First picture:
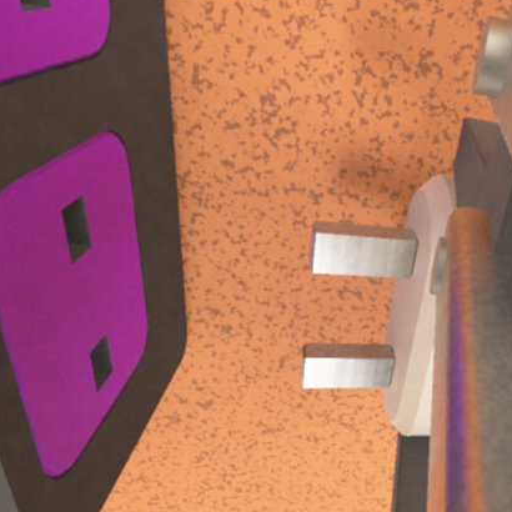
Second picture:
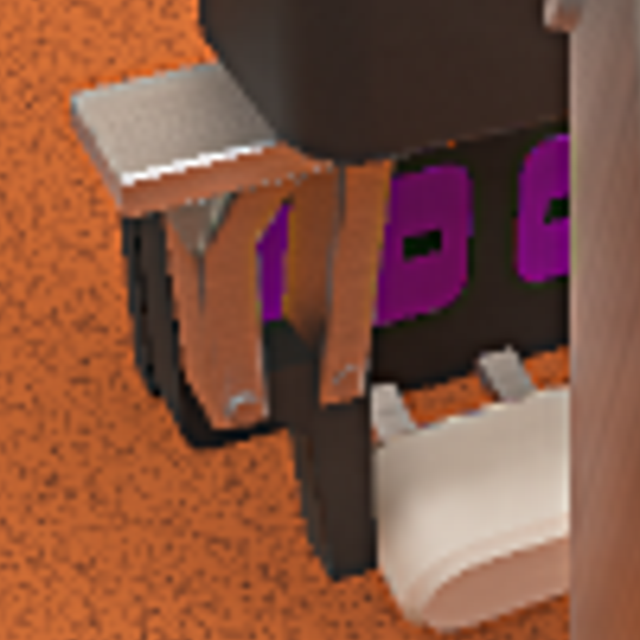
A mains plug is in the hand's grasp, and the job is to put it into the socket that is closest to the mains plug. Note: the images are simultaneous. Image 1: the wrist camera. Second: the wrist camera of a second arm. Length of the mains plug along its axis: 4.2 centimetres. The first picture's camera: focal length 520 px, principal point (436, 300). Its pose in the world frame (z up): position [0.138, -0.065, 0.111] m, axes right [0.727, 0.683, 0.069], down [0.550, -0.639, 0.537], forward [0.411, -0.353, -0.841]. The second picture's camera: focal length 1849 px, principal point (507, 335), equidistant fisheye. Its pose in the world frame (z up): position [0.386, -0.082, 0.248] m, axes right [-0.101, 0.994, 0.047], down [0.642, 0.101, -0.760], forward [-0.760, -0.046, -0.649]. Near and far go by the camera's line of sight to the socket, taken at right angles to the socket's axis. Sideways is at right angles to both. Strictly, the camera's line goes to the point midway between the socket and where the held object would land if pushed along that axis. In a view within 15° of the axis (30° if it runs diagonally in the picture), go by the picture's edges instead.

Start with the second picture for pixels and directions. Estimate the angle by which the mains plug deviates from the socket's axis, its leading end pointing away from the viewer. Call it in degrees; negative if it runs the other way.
-7.8

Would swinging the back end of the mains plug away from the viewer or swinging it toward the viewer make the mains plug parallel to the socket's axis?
toward

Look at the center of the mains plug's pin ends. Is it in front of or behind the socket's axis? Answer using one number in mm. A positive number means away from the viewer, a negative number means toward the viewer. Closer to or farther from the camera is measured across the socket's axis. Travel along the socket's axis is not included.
4

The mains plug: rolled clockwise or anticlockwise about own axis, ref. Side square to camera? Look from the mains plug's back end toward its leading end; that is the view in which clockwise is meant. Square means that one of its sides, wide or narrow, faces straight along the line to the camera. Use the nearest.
clockwise

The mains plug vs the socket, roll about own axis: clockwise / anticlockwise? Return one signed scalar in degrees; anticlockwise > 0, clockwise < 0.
0.0

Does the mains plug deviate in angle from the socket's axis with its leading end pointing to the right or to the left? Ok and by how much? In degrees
right, 3.9°

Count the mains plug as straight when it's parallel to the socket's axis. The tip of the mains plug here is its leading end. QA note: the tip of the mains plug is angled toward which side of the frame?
Right
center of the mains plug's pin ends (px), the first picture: (305, 310)
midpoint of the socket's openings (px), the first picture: (90, 301)
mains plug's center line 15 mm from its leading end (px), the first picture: (401, 313)
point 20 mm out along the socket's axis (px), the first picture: (240, 318)
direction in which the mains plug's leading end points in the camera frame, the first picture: [-0.96, -0.04, -0.29]
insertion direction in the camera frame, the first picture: [-0.98, -0.13, -0.16]
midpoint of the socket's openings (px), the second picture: (364, 259)
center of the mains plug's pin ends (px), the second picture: (433, 375)
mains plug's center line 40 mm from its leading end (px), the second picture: (538, 560)
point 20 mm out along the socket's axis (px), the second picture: (411, 327)
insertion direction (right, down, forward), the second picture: [-0.44, -0.60, 0.67]
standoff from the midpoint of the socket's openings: 29 mm
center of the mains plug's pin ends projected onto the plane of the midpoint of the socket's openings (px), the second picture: (365, 276)
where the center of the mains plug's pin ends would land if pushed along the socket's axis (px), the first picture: (103, 285)

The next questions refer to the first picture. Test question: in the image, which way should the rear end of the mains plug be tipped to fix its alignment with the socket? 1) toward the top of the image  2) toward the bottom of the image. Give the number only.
2

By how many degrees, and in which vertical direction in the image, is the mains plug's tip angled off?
4.9° down
